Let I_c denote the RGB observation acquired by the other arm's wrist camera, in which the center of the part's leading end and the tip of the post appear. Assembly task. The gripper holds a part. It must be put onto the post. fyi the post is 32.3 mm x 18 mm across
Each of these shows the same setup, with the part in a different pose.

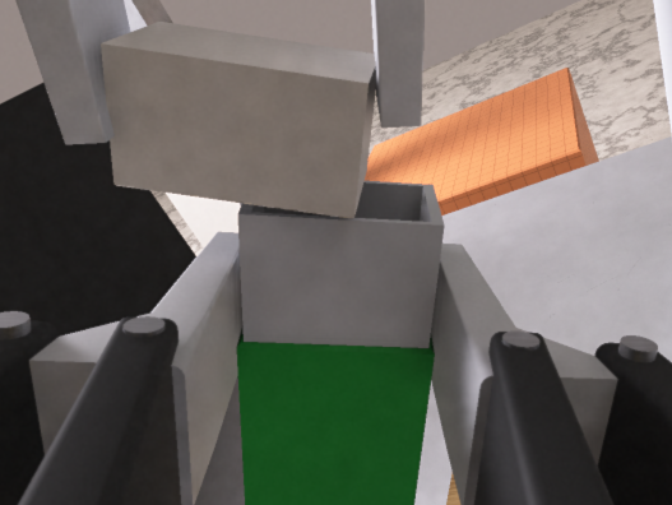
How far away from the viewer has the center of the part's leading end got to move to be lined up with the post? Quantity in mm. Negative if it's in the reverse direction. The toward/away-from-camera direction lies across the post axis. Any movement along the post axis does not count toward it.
-2.2
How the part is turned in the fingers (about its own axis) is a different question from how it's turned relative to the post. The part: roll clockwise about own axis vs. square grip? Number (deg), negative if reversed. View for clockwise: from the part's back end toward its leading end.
6
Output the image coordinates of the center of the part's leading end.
(252,178)

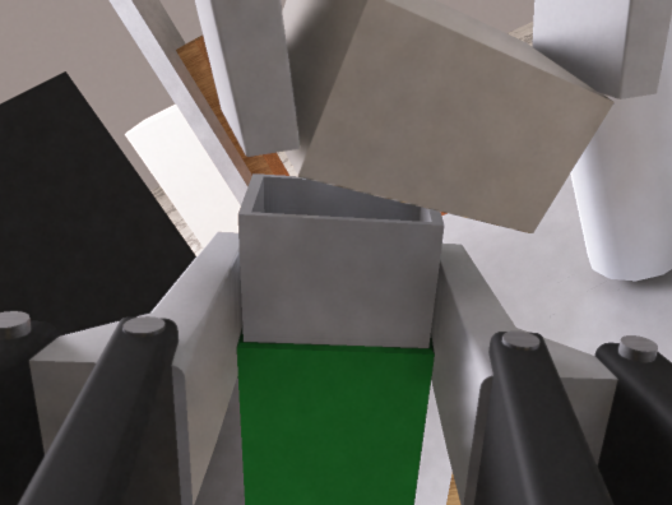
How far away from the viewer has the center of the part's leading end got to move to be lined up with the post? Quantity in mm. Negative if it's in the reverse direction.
17.2
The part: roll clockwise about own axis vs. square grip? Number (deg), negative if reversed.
-2
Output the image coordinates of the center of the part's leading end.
(396,168)
